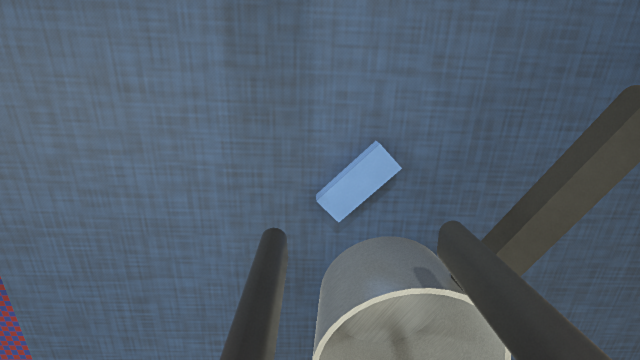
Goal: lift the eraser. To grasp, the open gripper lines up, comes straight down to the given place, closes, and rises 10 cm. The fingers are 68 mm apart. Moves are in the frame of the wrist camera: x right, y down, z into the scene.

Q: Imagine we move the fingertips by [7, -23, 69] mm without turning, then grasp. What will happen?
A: It's held firmly, and lifts cleanly.

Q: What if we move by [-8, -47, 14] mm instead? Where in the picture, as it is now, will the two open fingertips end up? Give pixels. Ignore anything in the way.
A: [274, 146] and [408, 141]

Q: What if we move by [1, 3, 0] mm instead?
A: [288, 253] and [439, 247]

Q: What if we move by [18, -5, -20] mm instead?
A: [328, 248] and [506, 241]
